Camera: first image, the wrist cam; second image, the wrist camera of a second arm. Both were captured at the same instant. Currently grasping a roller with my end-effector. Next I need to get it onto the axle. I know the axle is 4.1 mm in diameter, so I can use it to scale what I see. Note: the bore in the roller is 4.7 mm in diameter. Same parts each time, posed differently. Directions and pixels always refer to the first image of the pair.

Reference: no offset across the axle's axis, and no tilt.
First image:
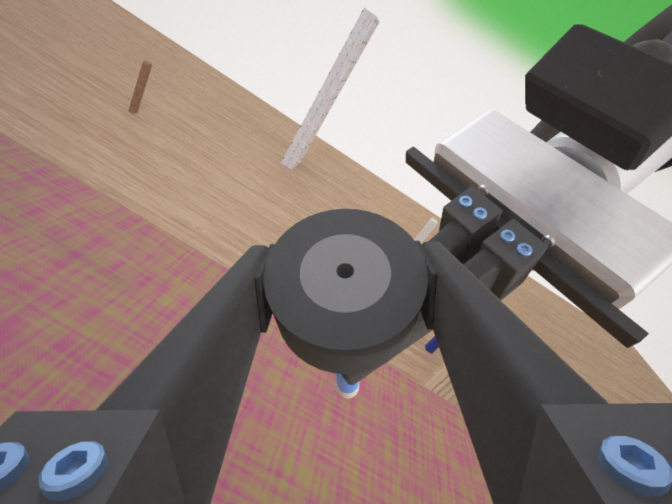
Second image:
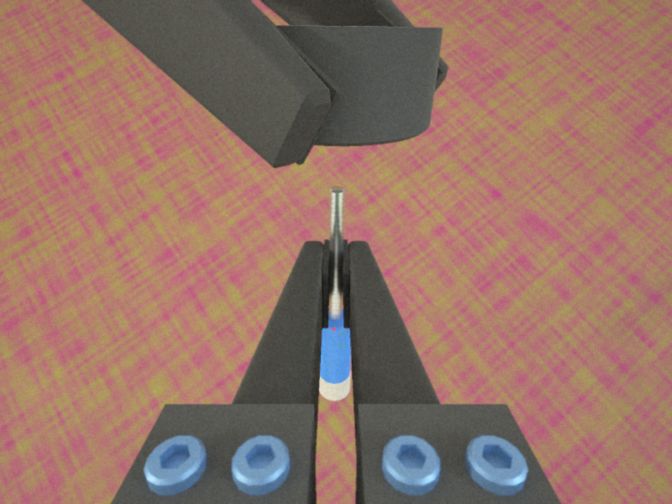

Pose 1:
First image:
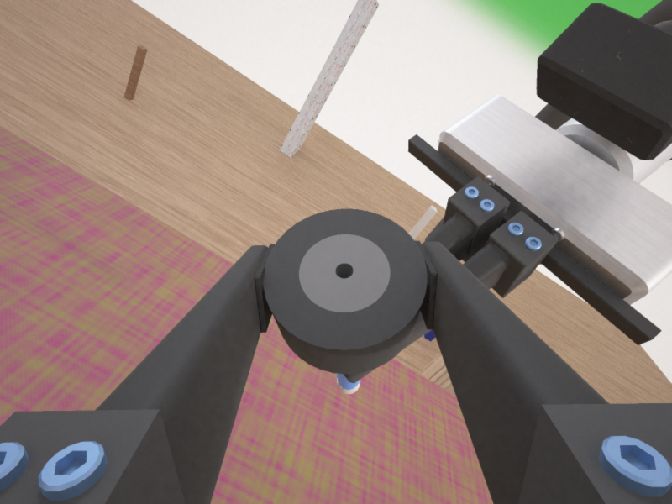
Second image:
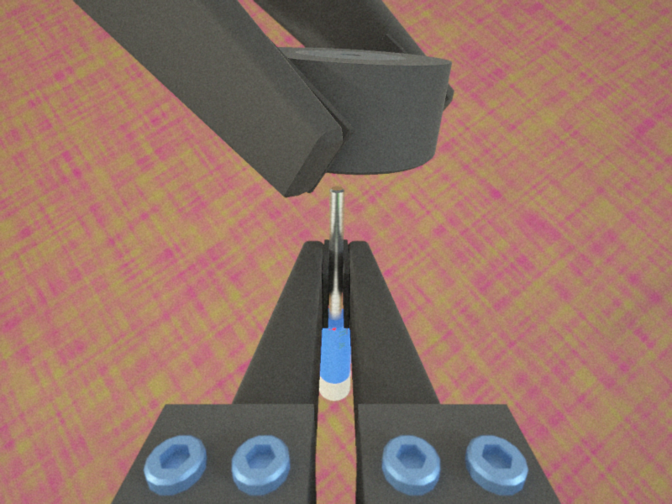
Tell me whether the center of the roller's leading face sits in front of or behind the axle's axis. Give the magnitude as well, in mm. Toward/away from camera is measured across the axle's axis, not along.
2.0 mm behind
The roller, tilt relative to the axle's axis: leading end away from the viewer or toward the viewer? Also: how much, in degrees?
2° toward
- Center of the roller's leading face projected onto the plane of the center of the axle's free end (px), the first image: (346, 318)
